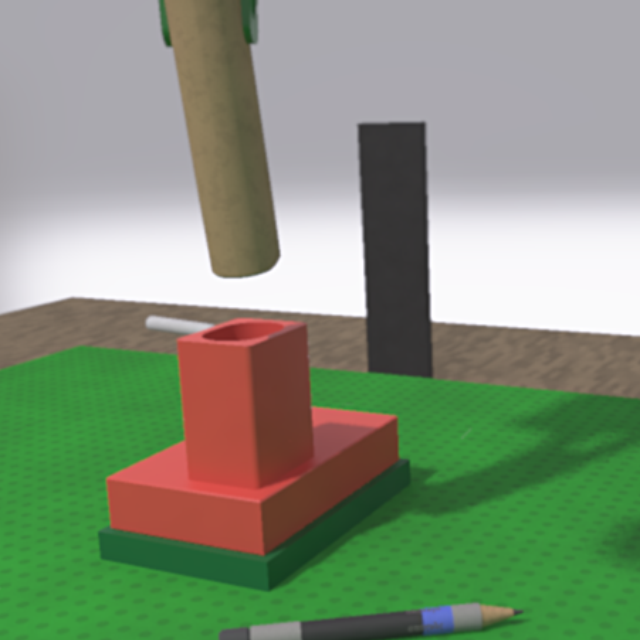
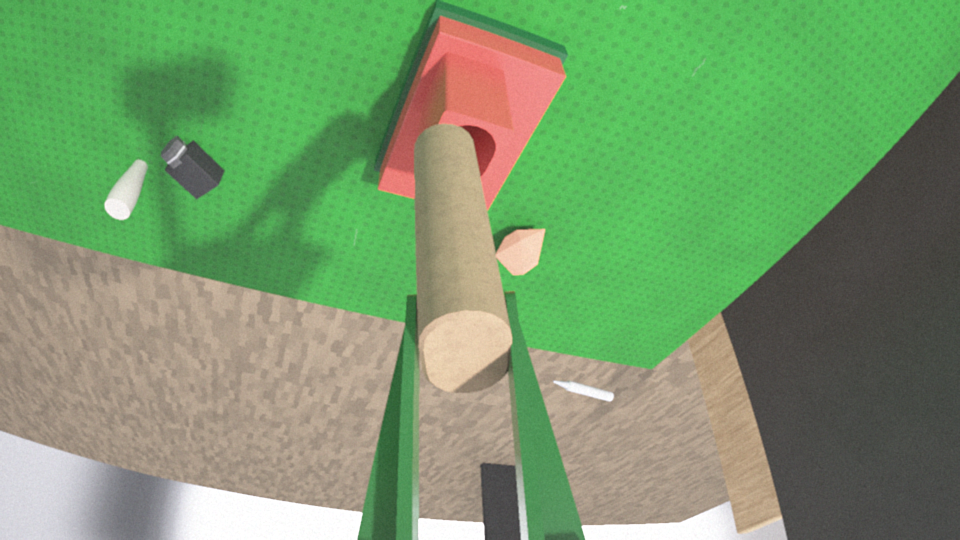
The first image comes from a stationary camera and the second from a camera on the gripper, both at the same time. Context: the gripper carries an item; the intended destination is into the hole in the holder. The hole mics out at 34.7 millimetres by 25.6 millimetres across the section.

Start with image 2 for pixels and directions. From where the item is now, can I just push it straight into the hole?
No. Tilt the item's back end 3° left and 8° farther from the camera, pivoting on its tip. Turn it 23° clockwise, as seen from its back end. Shift the item 8 mm right and 21 mm farther from the camera. Then guide it straight in.

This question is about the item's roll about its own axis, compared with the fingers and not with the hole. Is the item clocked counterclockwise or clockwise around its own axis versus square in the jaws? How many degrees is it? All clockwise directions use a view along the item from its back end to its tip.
1° counterclockwise
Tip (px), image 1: (247, 266)
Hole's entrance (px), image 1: (243, 331)
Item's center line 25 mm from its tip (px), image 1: (236, 196)
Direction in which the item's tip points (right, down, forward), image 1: [0.10, 0.93, 0.35]
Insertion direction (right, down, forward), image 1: [0.03, 0.97, 0.22]
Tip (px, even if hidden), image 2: (444, 159)
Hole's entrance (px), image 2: (463, 156)
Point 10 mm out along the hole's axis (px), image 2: (464, 170)
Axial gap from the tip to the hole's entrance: 28 mm
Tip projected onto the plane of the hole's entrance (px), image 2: (444, 118)
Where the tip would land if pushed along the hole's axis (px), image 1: (252, 343)

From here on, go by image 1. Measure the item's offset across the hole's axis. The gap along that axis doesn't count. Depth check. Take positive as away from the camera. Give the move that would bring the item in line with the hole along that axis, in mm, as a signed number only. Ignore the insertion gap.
+22

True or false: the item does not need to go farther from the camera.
False
